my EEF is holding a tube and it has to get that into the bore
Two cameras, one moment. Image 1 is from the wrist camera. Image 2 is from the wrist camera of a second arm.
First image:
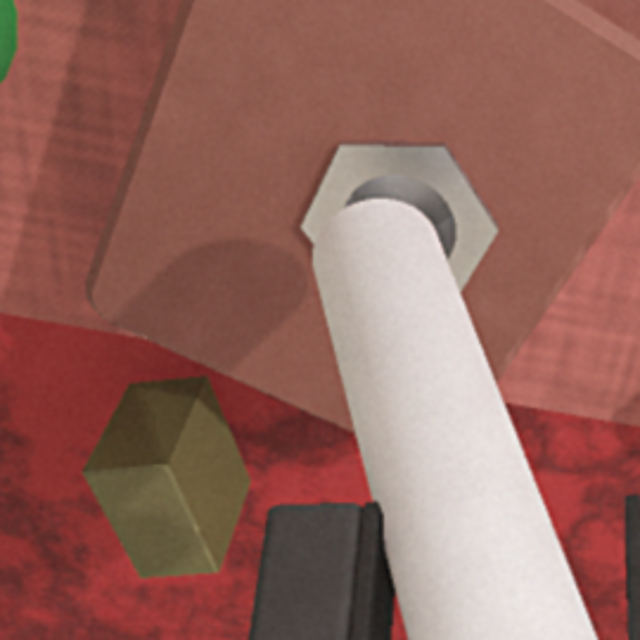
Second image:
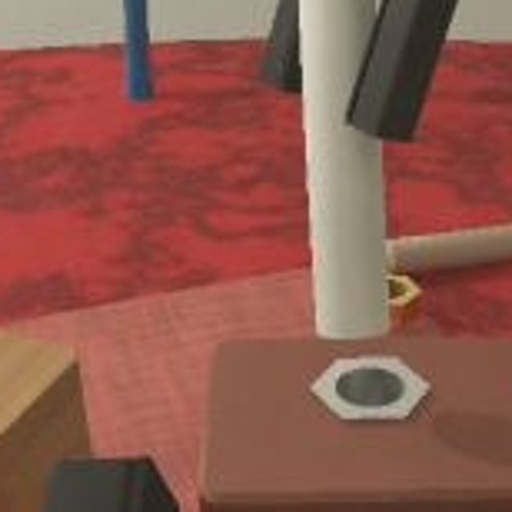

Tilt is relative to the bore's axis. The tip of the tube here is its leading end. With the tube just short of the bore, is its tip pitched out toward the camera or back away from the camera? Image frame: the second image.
Out toward the camera

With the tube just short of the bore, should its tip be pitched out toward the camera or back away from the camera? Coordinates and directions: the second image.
Back away from the camera

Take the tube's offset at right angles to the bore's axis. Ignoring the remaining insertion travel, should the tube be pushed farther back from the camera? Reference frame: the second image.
Yes.

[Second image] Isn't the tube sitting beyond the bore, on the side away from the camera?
No

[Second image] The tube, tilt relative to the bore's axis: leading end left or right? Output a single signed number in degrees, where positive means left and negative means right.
-5

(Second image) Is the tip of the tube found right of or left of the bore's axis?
left
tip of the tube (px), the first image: (376, 255)
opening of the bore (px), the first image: (399, 229)
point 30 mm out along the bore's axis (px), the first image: (372, 331)
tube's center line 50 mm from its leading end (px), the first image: (457, 504)
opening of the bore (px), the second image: (370, 386)
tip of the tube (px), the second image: (353, 330)
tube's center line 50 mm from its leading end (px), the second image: (343, 128)
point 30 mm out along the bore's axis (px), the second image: (374, 286)
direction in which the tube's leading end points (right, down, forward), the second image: [0.03, 0.94, 0.35]
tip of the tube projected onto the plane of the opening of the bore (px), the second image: (351, 394)
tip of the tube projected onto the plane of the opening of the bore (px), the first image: (394, 194)
